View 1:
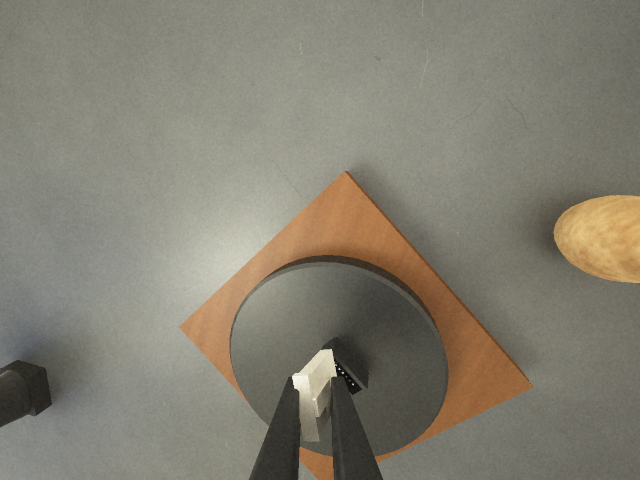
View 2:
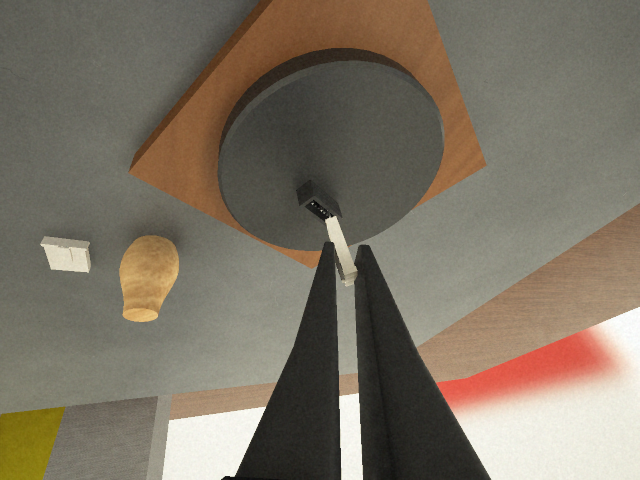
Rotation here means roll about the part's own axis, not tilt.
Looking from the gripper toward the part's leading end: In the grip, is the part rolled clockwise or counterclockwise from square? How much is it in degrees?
counterclockwise, 11°
